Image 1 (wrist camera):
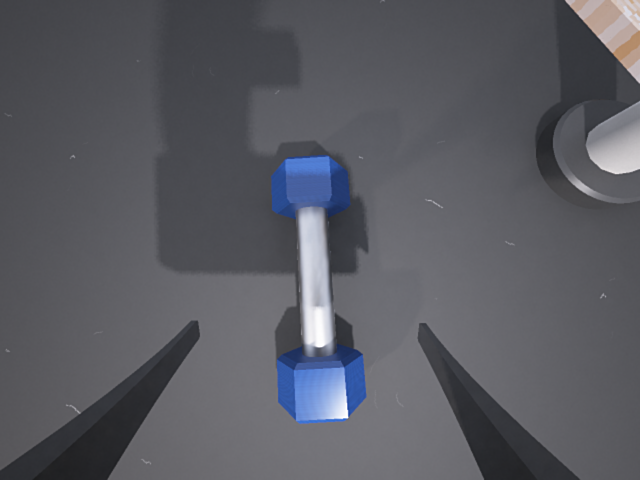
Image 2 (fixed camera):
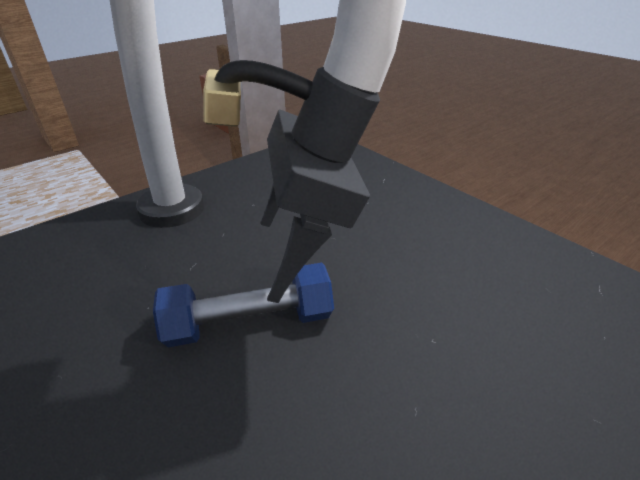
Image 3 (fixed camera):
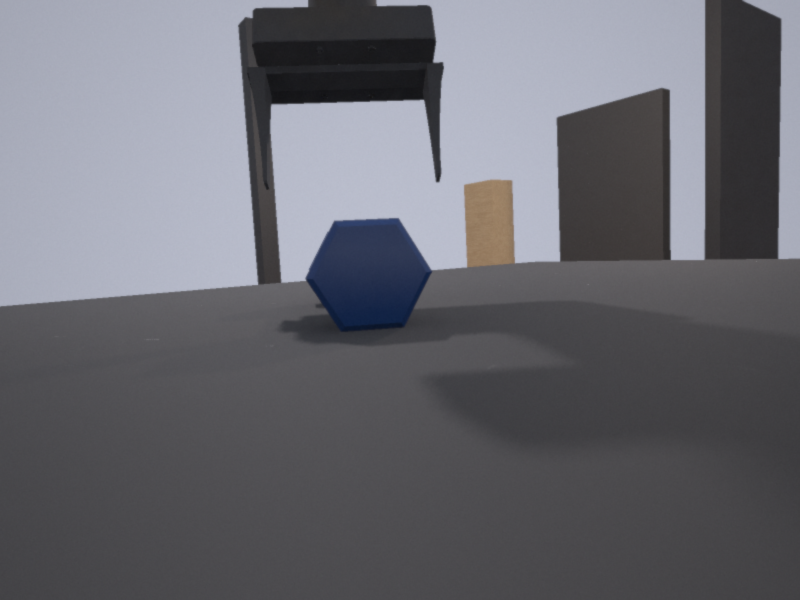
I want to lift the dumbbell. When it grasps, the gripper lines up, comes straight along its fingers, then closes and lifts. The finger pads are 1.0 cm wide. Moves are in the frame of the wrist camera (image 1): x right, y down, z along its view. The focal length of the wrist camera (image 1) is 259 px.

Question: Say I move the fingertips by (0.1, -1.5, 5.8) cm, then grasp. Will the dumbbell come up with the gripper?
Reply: Yes.
